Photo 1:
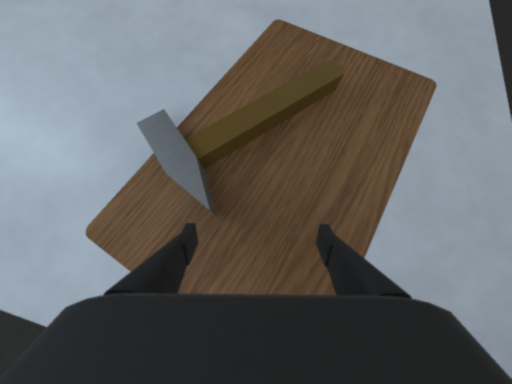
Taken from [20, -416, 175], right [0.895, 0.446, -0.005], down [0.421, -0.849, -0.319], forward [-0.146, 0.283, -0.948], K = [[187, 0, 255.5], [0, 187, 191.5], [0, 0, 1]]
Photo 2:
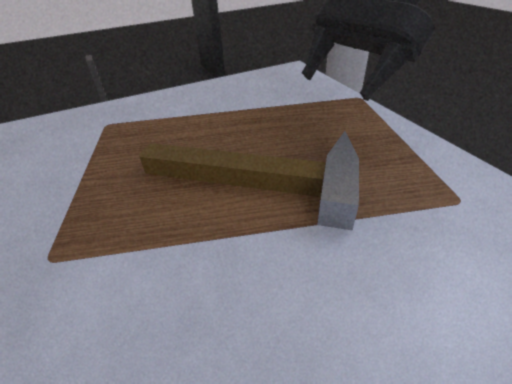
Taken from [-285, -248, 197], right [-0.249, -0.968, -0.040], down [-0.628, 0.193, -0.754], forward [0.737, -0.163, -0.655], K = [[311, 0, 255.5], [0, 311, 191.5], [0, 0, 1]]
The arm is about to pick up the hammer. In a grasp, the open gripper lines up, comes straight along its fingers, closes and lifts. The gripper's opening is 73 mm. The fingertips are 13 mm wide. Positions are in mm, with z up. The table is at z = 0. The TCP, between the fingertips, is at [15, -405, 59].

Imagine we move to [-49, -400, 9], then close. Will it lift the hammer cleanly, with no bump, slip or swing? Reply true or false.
false
